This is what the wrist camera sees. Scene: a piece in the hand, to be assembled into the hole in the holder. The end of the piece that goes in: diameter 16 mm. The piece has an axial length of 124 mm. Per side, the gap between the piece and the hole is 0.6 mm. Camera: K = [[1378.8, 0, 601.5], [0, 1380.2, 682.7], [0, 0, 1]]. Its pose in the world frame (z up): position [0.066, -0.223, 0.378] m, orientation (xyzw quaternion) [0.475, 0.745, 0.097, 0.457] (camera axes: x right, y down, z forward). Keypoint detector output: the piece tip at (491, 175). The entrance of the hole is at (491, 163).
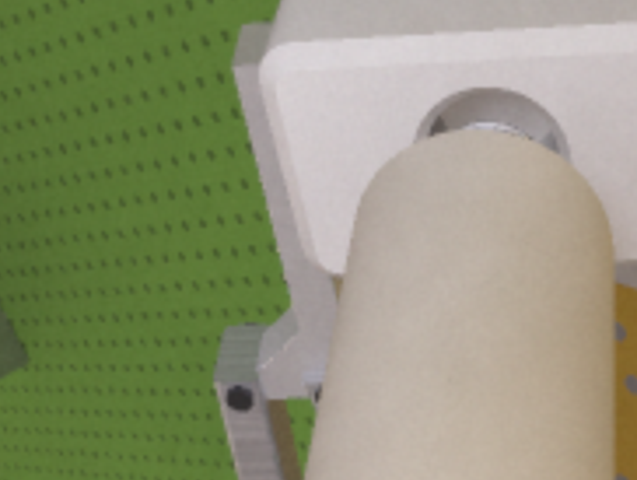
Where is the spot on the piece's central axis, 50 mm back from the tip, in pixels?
(466, 432)

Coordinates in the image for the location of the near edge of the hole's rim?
(497, 100)

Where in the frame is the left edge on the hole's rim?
(425, 154)

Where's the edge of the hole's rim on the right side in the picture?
(558, 172)

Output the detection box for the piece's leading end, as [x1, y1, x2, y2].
[434, 122, 547, 225]

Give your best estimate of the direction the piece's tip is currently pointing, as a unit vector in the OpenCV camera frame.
[0.00, -0.78, 0.63]

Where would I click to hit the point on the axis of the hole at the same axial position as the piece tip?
(491, 170)

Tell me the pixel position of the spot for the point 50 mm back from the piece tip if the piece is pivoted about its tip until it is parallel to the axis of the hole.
(467, 434)

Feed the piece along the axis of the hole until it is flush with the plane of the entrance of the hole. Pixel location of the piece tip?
(491, 167)

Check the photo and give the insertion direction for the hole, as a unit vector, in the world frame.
[0.00, -0.60, -0.80]

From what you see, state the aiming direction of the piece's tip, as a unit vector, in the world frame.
[0.01, -0.59, -0.80]

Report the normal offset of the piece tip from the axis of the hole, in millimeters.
1 mm
